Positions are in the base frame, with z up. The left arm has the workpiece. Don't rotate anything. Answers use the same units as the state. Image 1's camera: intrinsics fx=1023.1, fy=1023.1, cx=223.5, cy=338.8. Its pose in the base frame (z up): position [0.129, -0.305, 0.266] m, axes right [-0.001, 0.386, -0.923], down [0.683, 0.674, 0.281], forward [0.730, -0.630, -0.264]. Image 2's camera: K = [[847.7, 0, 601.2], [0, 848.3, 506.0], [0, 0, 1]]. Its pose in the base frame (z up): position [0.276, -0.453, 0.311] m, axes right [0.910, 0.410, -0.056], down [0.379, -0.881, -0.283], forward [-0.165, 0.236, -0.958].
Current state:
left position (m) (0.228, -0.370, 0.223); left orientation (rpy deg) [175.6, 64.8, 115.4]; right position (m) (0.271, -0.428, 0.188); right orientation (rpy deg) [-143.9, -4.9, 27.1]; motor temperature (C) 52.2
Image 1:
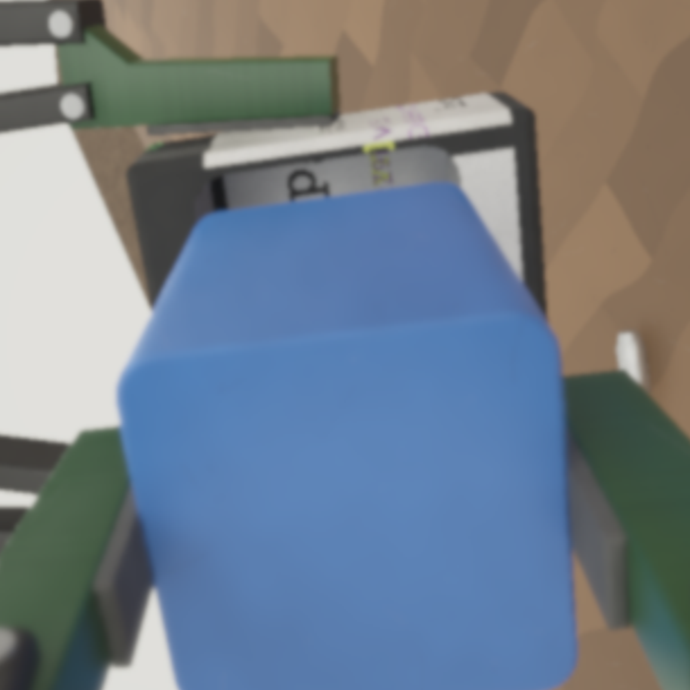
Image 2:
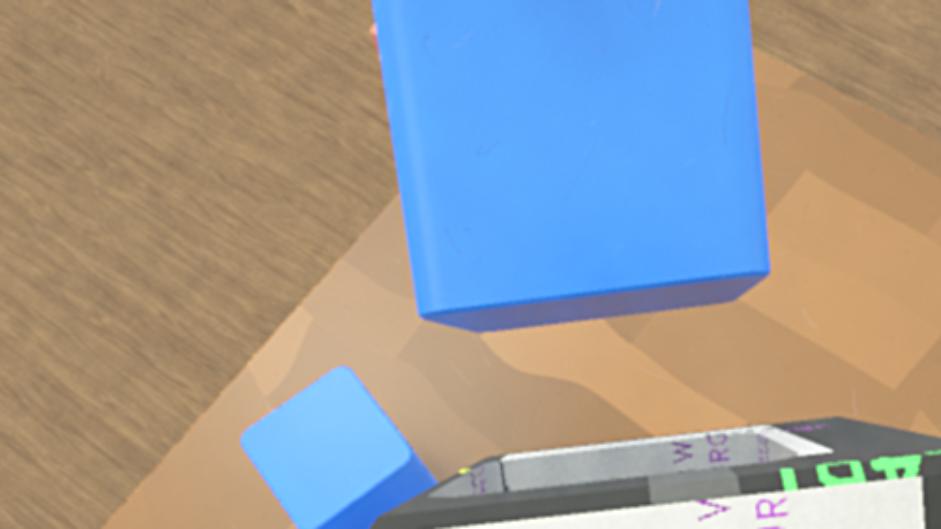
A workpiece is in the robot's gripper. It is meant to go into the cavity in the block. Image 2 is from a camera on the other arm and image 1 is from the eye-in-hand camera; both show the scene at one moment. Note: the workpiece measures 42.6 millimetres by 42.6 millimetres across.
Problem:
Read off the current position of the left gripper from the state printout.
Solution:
(0.228, -0.370, 0.223)

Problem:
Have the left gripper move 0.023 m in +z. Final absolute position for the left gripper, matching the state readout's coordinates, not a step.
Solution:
(0.228, -0.370, 0.246)

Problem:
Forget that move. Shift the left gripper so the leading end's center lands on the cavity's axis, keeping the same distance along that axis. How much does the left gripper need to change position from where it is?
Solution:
(0.000, 0.000, 0.000)
